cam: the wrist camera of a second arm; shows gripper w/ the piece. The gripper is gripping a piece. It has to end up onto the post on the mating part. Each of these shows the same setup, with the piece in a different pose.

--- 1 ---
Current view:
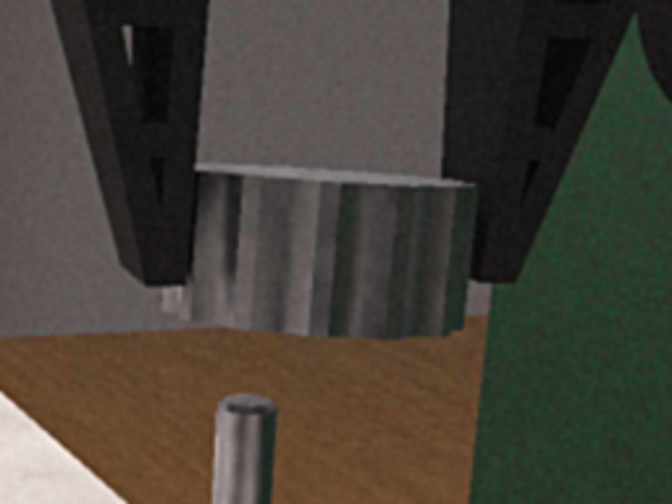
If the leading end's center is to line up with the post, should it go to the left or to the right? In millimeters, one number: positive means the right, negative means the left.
-6.0
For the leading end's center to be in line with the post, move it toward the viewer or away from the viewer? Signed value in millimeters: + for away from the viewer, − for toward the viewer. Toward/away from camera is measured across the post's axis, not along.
+1.3
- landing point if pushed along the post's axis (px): [304, 406]

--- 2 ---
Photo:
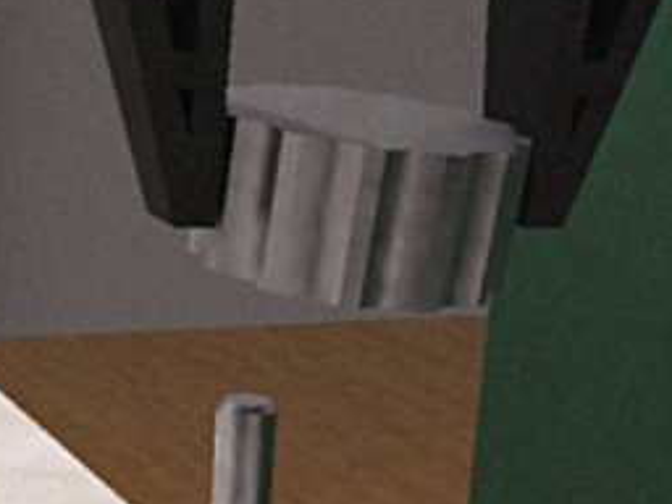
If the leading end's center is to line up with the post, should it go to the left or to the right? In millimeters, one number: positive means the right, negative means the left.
-8.7
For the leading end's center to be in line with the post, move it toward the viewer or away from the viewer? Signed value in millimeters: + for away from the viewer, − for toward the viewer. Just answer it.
+7.1
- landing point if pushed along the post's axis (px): [330, 423]

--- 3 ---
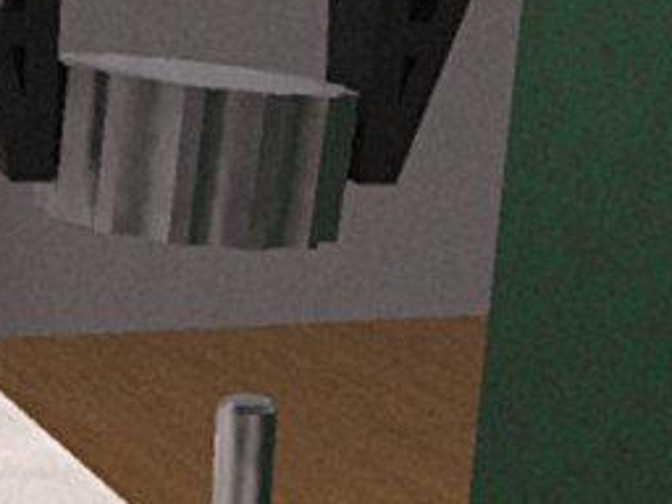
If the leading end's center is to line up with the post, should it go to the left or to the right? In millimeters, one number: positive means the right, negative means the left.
+7.6
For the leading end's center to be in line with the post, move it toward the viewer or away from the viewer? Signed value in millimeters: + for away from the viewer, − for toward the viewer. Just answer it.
+1.7
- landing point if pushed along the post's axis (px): [176, 400]

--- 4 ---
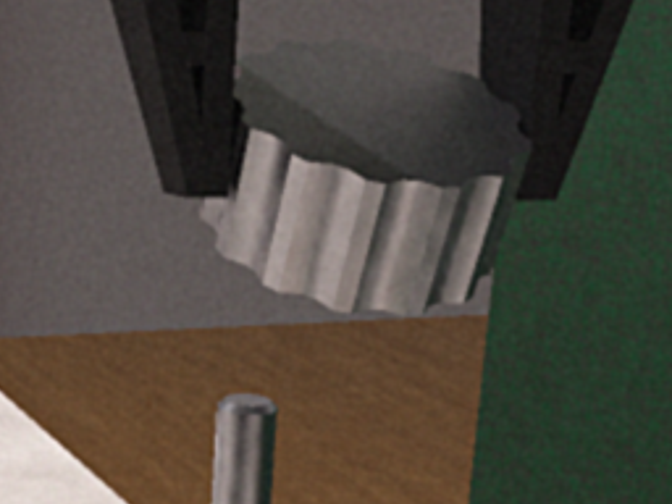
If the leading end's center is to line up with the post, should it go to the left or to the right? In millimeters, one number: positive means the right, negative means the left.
-9.2
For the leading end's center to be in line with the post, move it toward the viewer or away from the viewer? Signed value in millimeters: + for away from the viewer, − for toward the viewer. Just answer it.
-5.6
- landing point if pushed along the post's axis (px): [334, 392]
